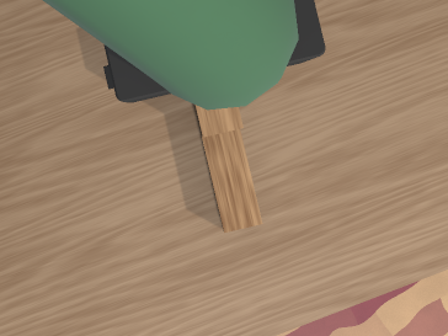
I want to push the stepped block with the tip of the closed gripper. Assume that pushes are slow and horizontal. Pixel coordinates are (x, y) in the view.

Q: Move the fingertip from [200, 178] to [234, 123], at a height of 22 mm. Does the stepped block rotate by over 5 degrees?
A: No.
